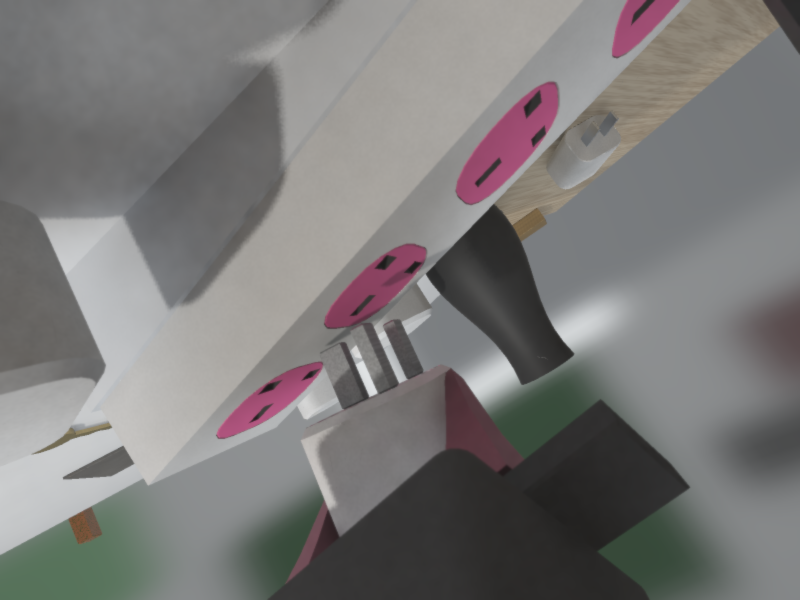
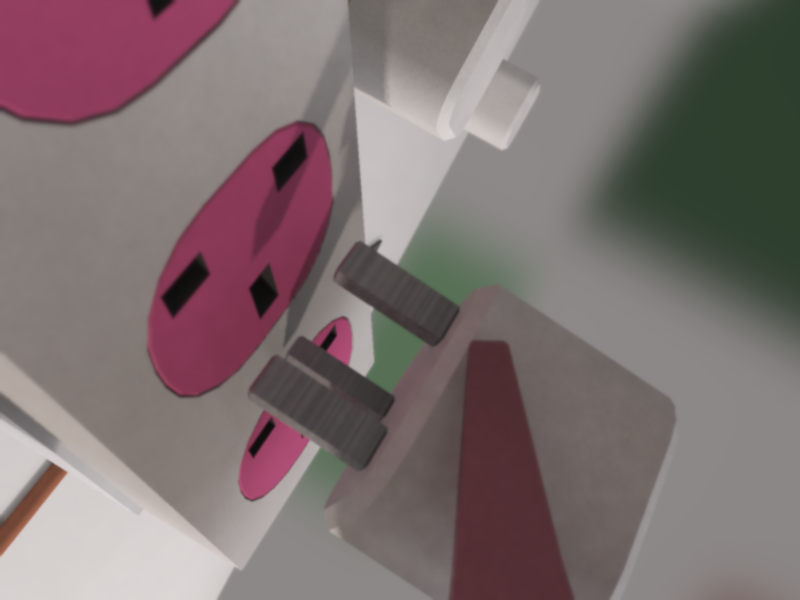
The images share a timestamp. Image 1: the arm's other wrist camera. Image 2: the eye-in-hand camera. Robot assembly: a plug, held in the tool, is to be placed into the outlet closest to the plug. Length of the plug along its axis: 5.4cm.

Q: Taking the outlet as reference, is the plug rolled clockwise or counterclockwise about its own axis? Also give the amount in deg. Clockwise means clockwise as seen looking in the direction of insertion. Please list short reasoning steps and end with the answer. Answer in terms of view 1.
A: Across its tip, its midline runs from (321, 352) to (382, 320)
Matched to the outlet, that would run from (322, 352) to (382, 320)
So it's rolled about 0°
Answer: 0°
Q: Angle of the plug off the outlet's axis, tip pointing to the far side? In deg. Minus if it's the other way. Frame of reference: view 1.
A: -6
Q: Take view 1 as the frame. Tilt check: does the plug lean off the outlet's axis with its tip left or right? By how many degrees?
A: 16° right
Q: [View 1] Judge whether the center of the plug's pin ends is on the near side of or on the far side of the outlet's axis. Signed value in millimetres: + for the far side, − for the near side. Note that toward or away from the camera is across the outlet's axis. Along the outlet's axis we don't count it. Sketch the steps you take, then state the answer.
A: View 1: tip at (351, 336), outlet at (379, 288)
View 2: tip at (295, 336), outlet at (255, 263)
Let g be the gap along the axis, d the offset away from view 1's camera, and s the offset to the right in view 1
s ≈ -15.7 mm
In view 1 it looks 5.4 mm out along the axis: 0.96 g + 0.29 d + 0.02 s = 5.4
In view 2 it looks 7.5 mm across the axis (down is positive): -0.7 d - 0.72 s = 7.5
Solving: g = 4.3 mm, d = 5.4 mm
Answer: 5.4
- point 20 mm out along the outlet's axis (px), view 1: (423, 338)
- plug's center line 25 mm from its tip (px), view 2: (429, 424)
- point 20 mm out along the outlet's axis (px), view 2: (382, 324)
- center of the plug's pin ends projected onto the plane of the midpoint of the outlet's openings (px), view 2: (272, 324)
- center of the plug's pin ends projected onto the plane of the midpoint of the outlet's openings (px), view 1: (342, 326)
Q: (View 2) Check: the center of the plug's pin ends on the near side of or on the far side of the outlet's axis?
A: far side
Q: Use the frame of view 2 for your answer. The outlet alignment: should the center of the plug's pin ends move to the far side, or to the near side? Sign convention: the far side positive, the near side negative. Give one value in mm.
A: -15.2
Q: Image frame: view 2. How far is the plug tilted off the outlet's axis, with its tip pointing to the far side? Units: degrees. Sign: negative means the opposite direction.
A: -16
